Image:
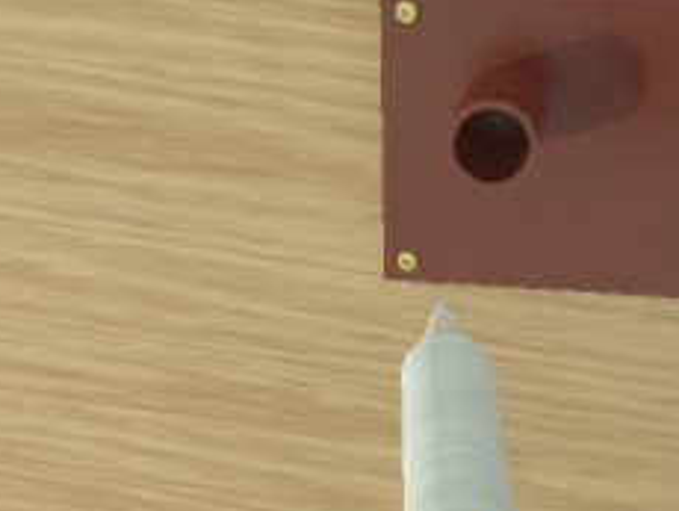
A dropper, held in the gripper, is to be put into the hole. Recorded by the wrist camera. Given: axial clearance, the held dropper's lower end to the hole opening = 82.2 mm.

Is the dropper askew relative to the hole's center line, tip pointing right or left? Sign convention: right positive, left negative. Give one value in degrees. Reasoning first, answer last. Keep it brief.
Tip at (440, 306)
30 mm back along its center line: (449, 410)
If it were straight, that would be at (406, 418)
The difference has a component of 38.6 px right
At about 8.78 px/mm, that's 38.6 / 8.78 = 4.4 mm
Its back end leans asin(4.4 / 30) = 8° that way, so its tip points left
Final answer: -8
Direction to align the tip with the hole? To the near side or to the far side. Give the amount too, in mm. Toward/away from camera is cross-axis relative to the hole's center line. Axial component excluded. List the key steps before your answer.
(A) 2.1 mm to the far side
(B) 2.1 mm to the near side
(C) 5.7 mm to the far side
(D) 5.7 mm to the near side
Tip at (440, 306), hole at (491, 146)
Gap along the axis ≈ 82.2 mm
Pushed straight in, it lands at (498, 117)
Its miss has a component of 30.2 px to the near side
Scale that way ≈ 5.27 px/mm
Offset = 30.2 / 5.27 = 5.7 mm
Final answer: C
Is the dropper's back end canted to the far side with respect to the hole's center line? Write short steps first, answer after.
Tip at (440, 306)
30 mm back along its center line: (449, 410)
If it were straight, that would be at (406, 418)
The difference has a component of 18.2 px to the near side
At about 7.55 px/mm, that's 18.2 / 7.55 = 2.4 mm
Its back end leans asin(2.4 / 30) = 5° that way, so its tip points to the far side
Final answer: No
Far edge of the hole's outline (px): (480, 181)
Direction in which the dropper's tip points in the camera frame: [-0.02, -0.51, 0.86]
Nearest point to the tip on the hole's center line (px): (431, 343)
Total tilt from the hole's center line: 10°
